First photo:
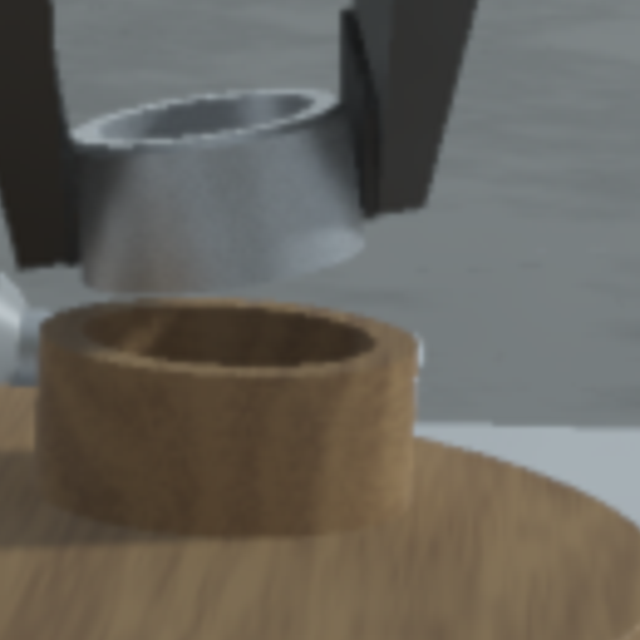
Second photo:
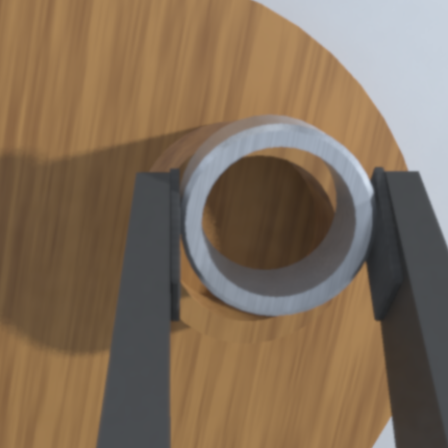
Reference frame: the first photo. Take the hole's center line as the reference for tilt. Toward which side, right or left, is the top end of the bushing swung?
left
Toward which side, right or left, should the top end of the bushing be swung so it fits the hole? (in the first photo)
right
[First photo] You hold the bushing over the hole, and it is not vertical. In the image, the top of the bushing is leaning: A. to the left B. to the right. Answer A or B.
A
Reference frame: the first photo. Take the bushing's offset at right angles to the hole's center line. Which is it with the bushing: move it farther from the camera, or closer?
Move it closer to the camera, 8.2 mm.
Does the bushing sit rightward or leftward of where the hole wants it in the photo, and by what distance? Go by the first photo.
Leftward, 1.0 mm
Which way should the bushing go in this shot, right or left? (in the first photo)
It should go right.
